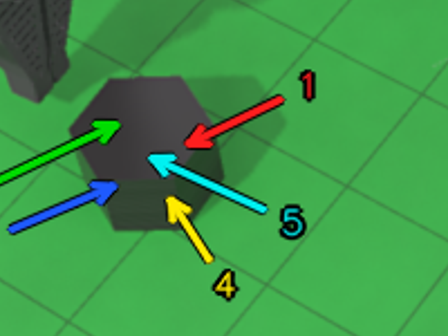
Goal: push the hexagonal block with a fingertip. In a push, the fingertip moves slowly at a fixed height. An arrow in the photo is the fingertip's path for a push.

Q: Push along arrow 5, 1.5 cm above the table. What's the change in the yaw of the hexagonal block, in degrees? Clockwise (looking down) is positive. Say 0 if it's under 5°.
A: 0
